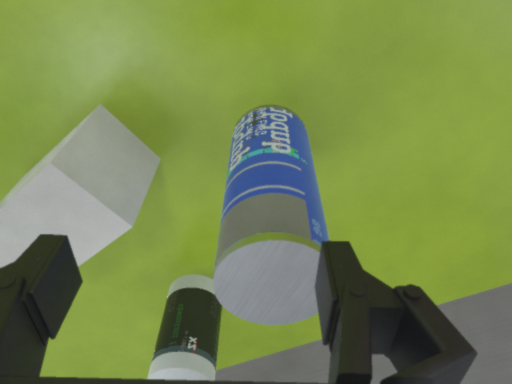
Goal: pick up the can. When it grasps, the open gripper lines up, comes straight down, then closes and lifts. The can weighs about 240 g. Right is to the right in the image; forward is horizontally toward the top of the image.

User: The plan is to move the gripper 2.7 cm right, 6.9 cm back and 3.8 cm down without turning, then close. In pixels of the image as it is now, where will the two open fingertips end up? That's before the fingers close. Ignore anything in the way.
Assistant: [190, 303] and [348, 306]

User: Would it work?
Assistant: No.

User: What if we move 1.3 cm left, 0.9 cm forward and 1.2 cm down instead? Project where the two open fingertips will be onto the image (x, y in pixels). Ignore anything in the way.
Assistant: [44, 215] and [277, 221]

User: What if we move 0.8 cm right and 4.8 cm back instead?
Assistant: [127, 343] and [327, 348]
